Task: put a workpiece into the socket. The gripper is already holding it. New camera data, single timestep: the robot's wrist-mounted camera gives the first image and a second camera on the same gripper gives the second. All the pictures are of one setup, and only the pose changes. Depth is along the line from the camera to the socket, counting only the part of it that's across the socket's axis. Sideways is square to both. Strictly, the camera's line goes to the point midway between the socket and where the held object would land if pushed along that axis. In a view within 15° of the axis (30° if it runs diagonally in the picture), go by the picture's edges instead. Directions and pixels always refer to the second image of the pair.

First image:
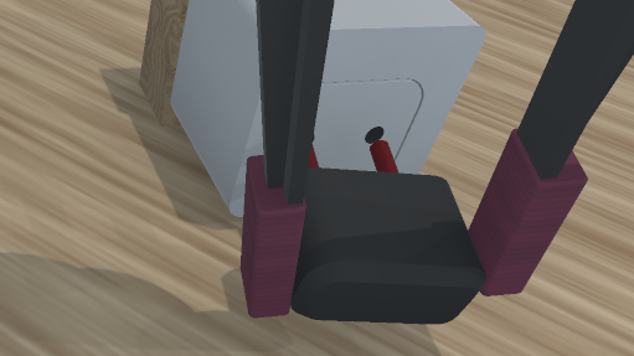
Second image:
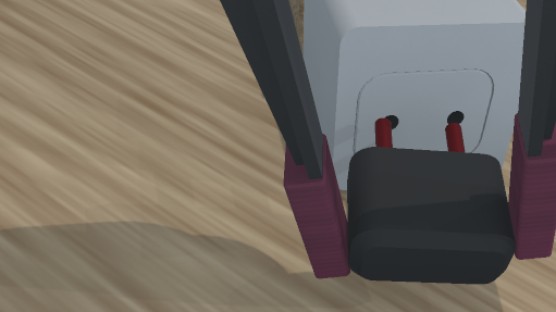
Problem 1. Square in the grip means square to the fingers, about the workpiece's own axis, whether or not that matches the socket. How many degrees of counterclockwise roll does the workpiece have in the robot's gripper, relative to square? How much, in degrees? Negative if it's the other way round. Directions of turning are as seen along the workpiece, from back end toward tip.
-13.6
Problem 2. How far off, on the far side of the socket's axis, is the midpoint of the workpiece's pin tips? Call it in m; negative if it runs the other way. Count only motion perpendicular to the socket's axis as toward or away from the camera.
-0.0034
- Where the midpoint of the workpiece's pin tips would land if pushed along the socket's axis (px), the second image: [413, 115]
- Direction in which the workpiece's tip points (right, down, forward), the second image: [-0.05, -0.81, 0.58]

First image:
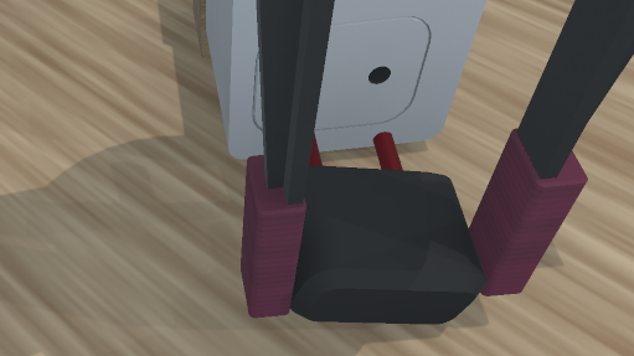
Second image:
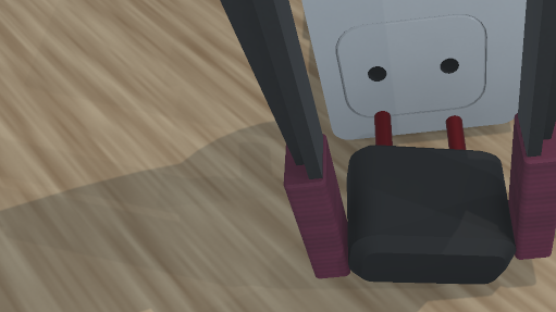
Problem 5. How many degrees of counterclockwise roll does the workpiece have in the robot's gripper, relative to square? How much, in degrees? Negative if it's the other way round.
-13.7
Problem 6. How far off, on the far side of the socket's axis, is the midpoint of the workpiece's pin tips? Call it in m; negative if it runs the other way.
0.0073
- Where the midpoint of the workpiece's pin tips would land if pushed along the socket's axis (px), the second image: [415, 91]
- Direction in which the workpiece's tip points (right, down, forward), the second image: [-0.05, -0.86, 0.51]

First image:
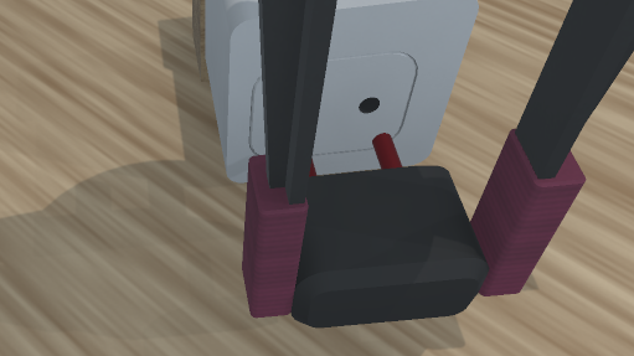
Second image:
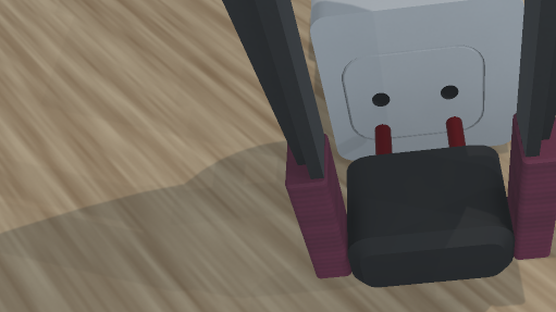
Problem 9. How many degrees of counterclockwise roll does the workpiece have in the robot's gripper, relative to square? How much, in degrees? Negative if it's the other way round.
0.0
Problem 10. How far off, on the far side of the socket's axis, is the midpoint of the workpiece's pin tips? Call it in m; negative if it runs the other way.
0.0000
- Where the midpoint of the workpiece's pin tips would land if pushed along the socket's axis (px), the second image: [415, 96]
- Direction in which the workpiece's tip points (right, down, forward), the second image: [-0.05, -0.81, 0.58]

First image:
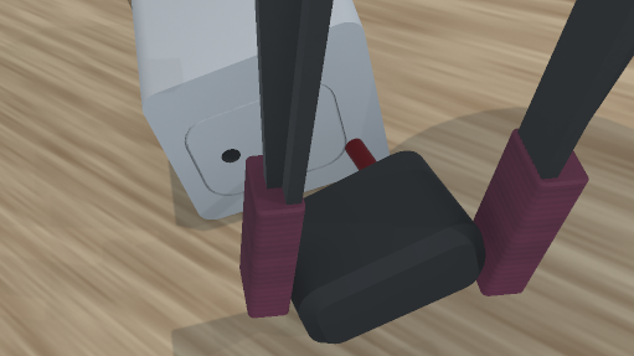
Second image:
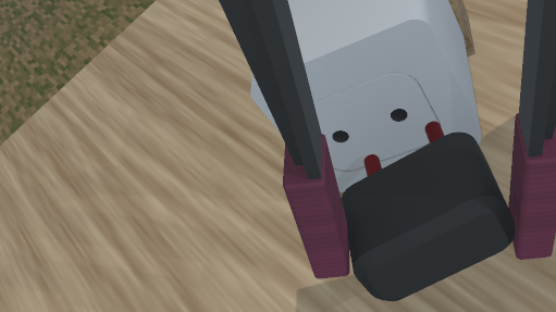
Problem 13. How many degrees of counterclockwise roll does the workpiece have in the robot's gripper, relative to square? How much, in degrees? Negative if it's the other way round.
21.5
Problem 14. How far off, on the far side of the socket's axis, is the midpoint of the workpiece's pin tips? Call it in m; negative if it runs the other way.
-0.0062
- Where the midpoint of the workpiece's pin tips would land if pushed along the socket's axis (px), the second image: [398, 108]
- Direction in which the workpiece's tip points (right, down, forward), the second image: [-0.17, -0.69, 0.70]

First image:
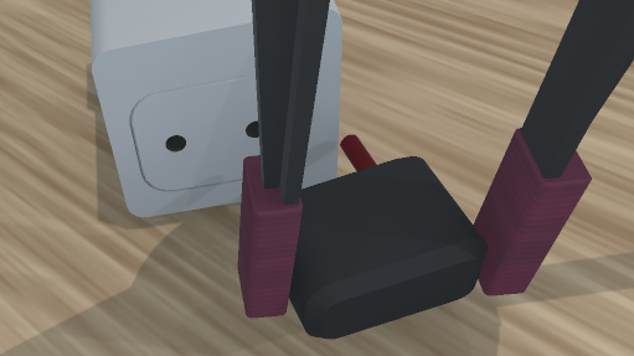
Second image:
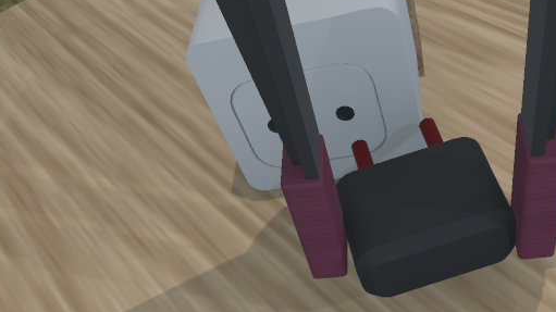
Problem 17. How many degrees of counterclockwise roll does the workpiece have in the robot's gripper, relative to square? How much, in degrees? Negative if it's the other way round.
5.4
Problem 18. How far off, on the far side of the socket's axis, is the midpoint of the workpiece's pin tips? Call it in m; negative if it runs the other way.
0.0011
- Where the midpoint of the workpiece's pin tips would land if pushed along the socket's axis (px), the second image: [392, 124]
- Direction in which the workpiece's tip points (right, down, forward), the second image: [-0.24, -0.75, 0.61]
